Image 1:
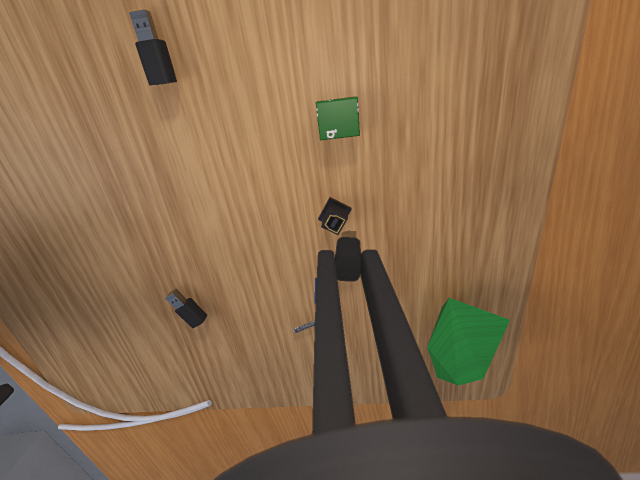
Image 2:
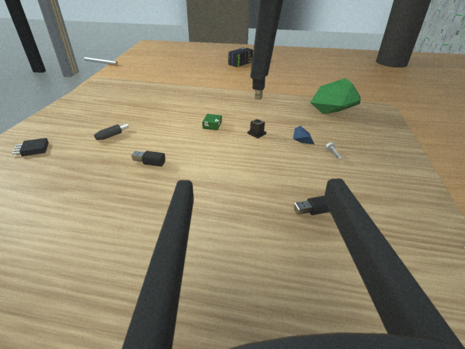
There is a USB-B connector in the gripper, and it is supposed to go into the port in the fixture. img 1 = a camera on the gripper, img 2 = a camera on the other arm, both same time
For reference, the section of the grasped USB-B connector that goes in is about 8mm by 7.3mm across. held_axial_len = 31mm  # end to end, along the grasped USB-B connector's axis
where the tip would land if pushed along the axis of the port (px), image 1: [347, 218]

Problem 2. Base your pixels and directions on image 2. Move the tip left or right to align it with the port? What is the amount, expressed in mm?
right, 1.5 mm

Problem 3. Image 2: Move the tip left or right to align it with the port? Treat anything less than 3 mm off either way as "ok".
ok
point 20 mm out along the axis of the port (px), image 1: [333, 238]
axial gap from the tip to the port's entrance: 24.4 mm

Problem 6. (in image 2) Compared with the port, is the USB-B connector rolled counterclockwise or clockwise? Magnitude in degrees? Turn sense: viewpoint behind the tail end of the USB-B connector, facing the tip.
counterclockwise, 26°
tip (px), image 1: [348, 237]
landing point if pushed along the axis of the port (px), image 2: [256, 118]

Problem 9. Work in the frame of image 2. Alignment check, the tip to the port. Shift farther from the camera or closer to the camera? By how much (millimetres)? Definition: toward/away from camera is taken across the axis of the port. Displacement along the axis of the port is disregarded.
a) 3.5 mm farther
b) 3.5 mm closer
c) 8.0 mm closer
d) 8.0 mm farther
c

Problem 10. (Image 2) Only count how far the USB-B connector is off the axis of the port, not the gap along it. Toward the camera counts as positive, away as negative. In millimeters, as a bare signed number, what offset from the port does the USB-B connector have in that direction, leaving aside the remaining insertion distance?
-8.0
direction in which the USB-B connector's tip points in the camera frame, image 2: [0.01, 0.77, 0.64]
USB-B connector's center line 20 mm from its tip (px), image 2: [258, 80]
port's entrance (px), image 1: [334, 223]
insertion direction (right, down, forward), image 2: [-0.02, 0.80, 0.60]
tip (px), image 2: [258, 98]
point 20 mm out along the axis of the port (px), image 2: [259, 105]
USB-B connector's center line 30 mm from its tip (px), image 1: [347, 268]
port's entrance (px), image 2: [257, 121]

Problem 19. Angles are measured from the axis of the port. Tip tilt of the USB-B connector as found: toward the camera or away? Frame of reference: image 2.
As found, the tip is tilted 3° away from the camera.

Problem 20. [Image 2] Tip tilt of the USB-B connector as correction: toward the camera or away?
As correction, the tip should be tilted 3° toward the camera.
